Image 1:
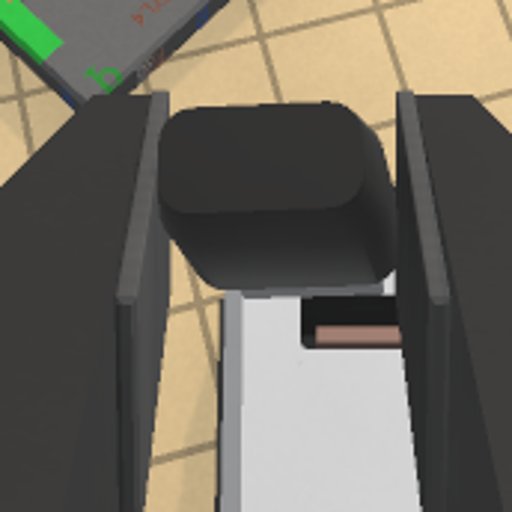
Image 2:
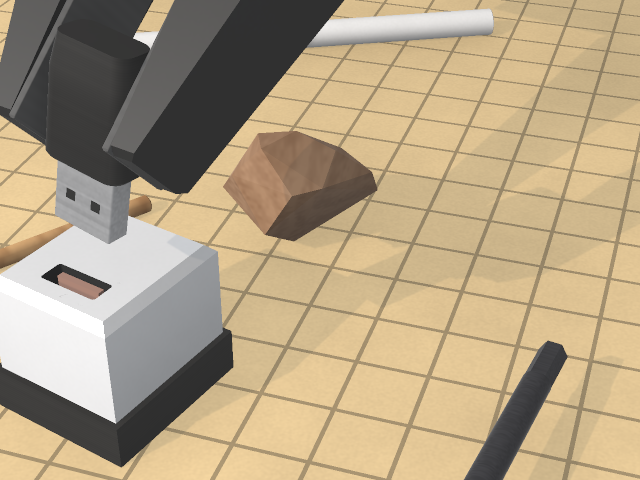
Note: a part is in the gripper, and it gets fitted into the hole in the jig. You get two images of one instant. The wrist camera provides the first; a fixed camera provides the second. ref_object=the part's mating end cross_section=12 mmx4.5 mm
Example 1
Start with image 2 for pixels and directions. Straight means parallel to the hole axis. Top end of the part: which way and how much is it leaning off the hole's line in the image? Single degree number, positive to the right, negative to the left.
9°
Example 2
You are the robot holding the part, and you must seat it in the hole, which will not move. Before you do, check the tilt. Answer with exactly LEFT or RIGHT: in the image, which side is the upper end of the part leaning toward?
RIGHT
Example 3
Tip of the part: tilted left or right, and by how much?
Left by 9°
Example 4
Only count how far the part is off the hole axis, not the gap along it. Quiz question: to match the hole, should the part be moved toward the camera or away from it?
Away from it
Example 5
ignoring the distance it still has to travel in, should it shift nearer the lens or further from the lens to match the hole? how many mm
further from the lens, 4 mm
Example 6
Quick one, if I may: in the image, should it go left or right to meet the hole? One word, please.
left
